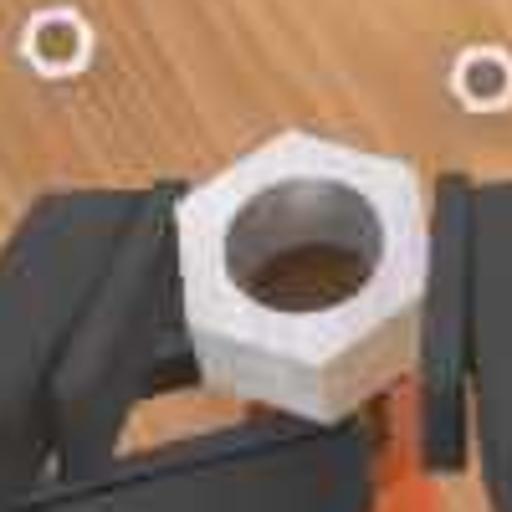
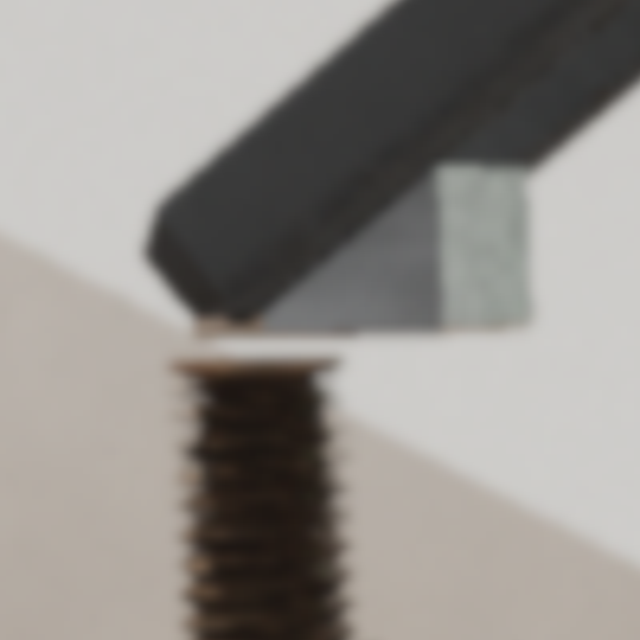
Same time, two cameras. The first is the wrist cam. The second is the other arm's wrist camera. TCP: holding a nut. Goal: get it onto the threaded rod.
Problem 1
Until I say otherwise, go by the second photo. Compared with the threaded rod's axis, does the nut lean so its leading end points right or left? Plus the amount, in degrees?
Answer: 0°
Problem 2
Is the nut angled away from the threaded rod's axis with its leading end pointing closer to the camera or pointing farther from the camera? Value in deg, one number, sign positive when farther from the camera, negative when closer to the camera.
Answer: 0
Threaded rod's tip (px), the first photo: (301, 246)
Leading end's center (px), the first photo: (315, 308)
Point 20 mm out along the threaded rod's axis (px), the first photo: (261, 29)
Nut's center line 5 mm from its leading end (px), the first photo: (307, 261)
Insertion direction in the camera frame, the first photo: [0.00, 0.58, 0.82]
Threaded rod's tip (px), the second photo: (256, 356)
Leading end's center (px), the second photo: (363, 335)
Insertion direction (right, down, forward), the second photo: [0.03, 0.99, 0.13]
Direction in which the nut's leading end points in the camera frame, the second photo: [0.03, 0.99, 0.13]
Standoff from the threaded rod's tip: 0.8 mm
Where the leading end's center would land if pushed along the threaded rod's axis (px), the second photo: (364, 353)
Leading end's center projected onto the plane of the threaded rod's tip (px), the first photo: (317, 315)
